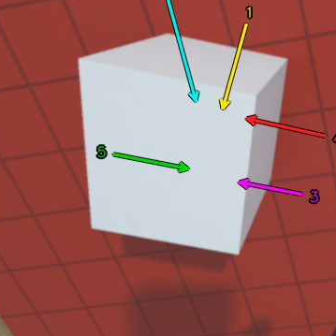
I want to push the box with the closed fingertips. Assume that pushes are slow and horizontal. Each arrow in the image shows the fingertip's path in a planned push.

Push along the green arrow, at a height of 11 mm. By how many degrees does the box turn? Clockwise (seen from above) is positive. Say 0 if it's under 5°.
-30

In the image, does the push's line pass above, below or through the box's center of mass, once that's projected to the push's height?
Below it

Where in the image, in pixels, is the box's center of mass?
(200, 134)

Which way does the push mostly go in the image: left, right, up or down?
right
